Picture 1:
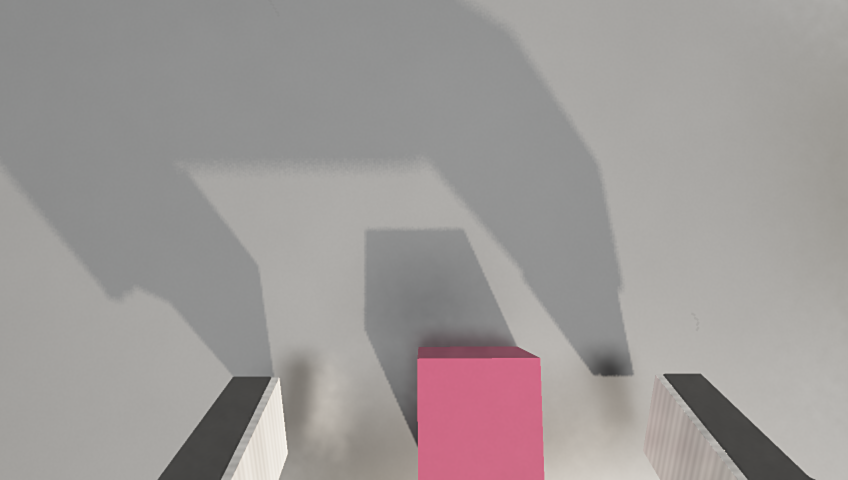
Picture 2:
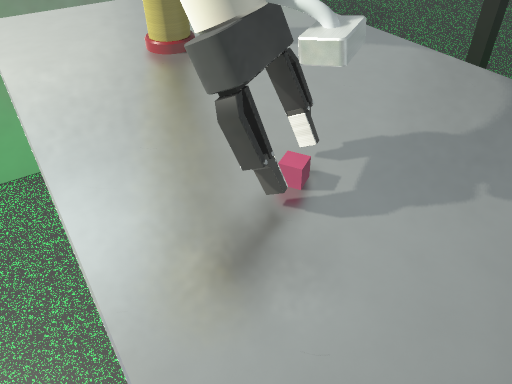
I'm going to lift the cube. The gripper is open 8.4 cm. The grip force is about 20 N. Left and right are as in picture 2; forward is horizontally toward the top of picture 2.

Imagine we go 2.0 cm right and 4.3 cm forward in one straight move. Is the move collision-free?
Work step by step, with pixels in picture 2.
Path of the gripper's tip: (294, 165) to (309, 144)
Height above the table: 1.7 cm to 1.7 cm
After 2.8 cm, a finger hits the cube at (280, 174).
Answer: No.
